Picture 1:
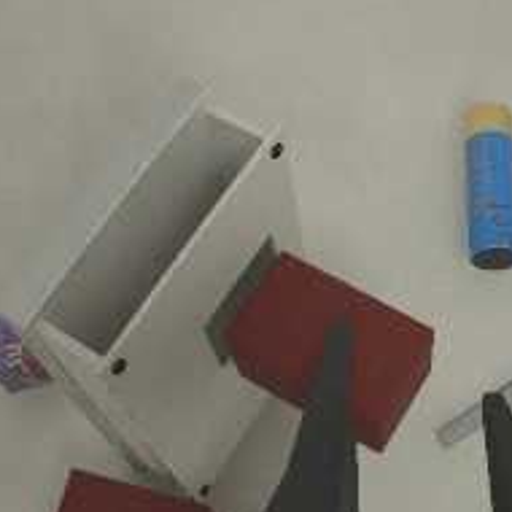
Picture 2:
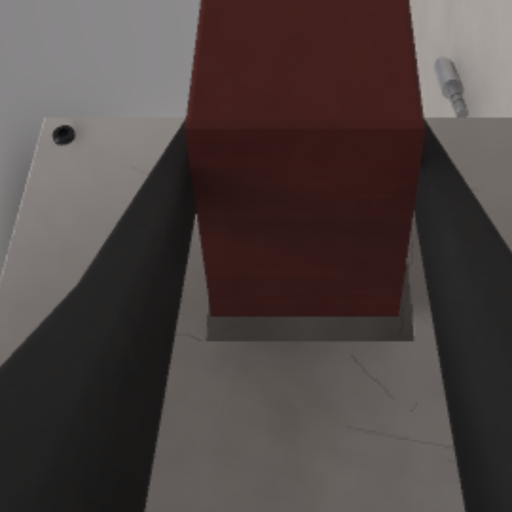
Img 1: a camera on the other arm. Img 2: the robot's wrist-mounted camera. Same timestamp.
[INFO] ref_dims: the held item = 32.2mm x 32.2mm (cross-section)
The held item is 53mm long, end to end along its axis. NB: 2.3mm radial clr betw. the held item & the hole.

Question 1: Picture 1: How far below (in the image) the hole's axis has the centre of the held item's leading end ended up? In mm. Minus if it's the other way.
0.6

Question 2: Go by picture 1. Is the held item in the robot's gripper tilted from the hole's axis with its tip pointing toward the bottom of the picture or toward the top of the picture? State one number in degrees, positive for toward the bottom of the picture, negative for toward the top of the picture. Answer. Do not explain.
-0.1

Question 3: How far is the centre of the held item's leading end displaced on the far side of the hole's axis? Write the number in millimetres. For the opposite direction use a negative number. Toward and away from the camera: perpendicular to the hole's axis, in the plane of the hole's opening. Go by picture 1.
-1.2

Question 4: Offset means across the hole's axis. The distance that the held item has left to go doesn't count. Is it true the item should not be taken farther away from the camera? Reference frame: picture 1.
No

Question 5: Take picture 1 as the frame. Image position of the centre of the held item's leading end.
(258, 313)

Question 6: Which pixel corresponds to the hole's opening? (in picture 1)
(246, 304)

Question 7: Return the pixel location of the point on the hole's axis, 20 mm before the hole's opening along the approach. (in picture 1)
(300, 334)

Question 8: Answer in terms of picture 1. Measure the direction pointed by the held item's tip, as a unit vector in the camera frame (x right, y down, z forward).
[-0.87, -0.44, 0.22]

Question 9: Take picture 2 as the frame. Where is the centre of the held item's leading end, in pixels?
(305, 236)

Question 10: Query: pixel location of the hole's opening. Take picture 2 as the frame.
(310, 247)

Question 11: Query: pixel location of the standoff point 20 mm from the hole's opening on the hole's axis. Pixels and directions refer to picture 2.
(310, 185)

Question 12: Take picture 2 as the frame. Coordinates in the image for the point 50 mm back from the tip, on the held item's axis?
(305, 50)

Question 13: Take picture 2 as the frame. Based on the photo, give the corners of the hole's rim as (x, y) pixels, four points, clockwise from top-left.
(220, 168), (399, 168), (415, 341), (205, 341)

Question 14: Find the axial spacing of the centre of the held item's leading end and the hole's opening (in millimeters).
5.4 mm

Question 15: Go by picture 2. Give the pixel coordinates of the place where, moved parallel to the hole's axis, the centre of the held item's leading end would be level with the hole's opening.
(305, 252)

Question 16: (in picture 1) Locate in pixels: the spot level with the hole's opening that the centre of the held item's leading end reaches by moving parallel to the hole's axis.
(244, 305)
